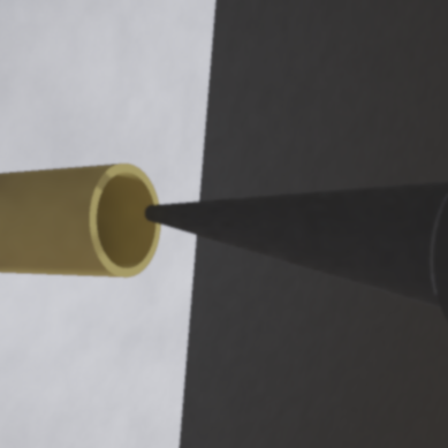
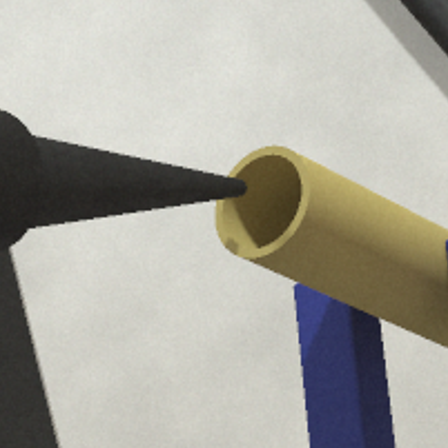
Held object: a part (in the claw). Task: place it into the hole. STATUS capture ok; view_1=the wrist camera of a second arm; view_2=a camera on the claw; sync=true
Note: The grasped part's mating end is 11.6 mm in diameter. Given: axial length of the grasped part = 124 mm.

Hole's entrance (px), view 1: (127, 220)
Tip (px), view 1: (151, 213)
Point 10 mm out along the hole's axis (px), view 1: (188, 219)
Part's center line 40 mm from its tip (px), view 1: (391, 238)
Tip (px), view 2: (239, 187)
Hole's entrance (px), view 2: (261, 201)
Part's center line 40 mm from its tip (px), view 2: (47, 182)
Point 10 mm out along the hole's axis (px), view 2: (210, 177)
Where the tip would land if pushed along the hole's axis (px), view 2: (254, 195)
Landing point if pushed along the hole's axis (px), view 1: (133, 213)
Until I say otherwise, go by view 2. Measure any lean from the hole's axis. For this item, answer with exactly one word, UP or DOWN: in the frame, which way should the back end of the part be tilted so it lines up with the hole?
UP
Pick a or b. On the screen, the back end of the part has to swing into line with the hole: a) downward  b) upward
b
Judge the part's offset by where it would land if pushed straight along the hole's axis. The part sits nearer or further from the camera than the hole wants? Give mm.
Further, 1.5 mm.
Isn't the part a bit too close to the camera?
No
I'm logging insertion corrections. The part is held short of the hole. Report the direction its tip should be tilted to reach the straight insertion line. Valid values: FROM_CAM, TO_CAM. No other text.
TO_CAM
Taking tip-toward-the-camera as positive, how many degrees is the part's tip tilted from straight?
-16.0 degrees
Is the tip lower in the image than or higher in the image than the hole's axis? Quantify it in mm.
Higher, 0.4 mm
